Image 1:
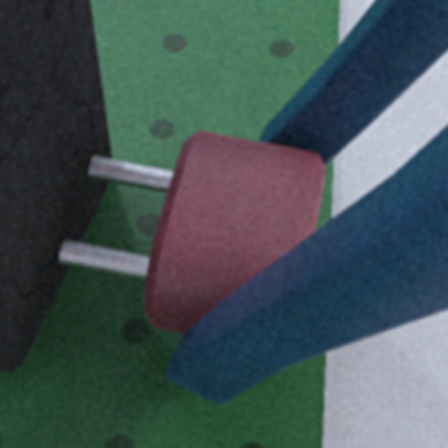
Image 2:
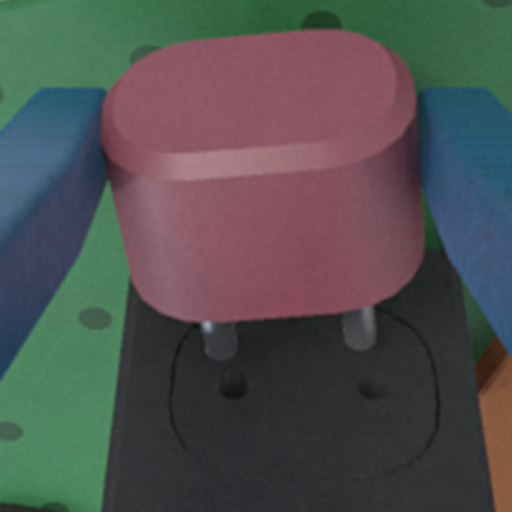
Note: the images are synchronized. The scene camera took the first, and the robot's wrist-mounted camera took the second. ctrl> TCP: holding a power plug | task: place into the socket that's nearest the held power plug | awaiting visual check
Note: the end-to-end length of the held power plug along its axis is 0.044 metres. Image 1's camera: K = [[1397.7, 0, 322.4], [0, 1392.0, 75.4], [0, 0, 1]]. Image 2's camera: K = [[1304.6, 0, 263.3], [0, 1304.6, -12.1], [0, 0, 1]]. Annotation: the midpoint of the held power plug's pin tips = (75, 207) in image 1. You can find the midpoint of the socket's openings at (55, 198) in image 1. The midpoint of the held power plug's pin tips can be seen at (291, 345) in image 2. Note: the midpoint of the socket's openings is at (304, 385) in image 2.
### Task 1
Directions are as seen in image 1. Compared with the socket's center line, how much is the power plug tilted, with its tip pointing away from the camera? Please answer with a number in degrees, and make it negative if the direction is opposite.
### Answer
-5
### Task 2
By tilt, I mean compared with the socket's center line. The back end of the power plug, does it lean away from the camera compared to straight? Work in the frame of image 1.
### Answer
Yes
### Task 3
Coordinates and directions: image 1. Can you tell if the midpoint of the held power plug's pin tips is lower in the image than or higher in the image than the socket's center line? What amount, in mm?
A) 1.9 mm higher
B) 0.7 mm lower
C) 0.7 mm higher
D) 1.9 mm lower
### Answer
B
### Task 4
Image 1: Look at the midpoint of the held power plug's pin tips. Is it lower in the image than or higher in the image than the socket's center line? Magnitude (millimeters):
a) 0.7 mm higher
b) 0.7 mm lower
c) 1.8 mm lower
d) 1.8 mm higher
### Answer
b
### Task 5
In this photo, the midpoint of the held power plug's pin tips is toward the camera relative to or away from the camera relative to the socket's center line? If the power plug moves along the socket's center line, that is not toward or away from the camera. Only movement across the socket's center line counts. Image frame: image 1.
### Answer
Away
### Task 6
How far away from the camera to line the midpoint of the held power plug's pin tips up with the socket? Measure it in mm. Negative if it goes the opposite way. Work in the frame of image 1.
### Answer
-4.7
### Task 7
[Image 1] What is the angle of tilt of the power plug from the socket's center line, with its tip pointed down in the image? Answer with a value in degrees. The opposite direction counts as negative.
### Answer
4
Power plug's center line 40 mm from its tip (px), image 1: (286, 249)
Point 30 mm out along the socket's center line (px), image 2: (308, 227)
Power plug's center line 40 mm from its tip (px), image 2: (258, 116)
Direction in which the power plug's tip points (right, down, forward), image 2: [0.11, 0.84, 0.54]
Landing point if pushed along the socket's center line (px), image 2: (291, 358)
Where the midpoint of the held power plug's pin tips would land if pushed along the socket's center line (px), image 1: (61, 203)
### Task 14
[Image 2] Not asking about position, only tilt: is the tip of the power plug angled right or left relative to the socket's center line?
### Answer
Right
